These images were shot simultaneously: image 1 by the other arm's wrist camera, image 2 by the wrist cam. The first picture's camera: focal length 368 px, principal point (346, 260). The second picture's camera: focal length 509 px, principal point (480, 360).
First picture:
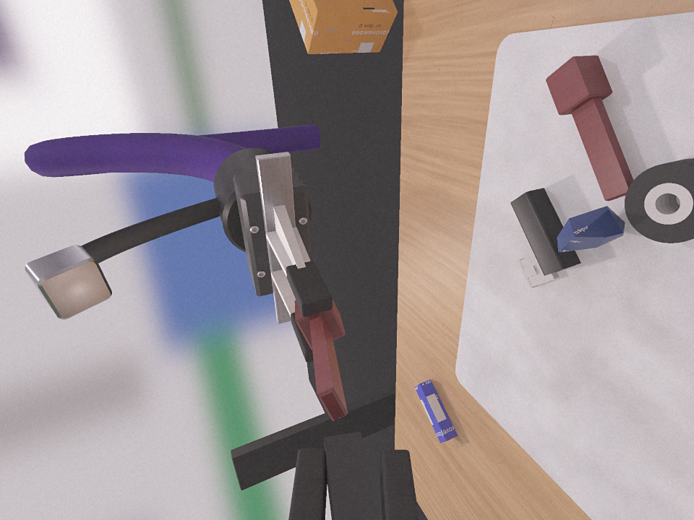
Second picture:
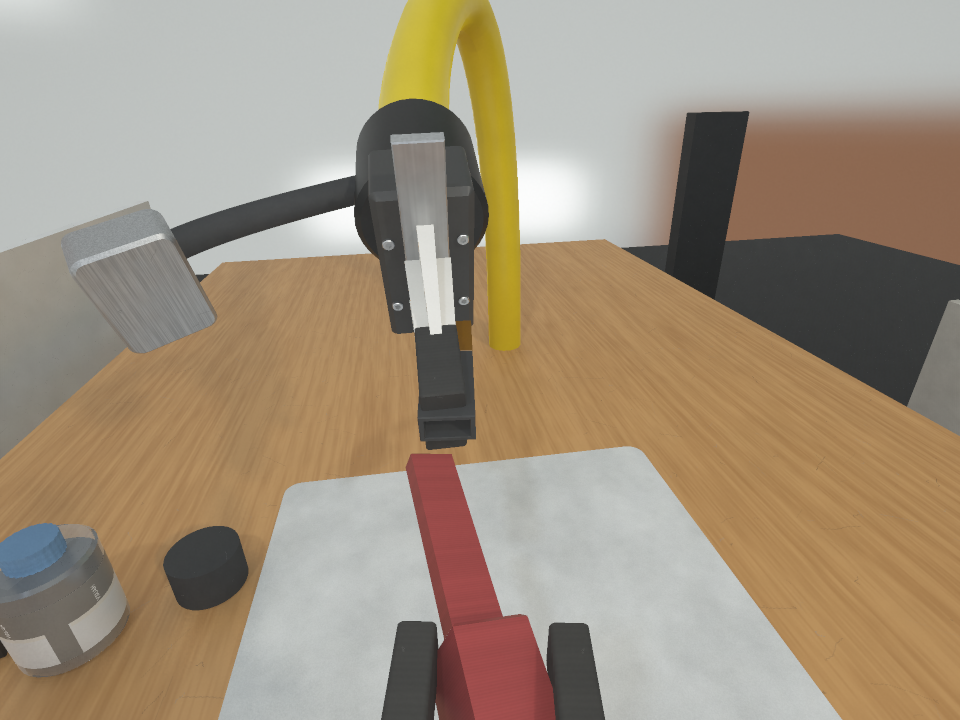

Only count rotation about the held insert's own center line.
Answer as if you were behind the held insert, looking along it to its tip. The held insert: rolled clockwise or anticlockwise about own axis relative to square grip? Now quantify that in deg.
Clockwise, 21.6°
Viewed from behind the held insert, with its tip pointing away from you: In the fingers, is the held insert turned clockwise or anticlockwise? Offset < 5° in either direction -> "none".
Clockwise
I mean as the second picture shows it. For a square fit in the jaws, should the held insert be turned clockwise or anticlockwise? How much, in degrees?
Anticlockwise, 21.6°
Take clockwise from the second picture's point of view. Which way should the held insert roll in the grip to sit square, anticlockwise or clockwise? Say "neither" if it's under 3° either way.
Anticlockwise
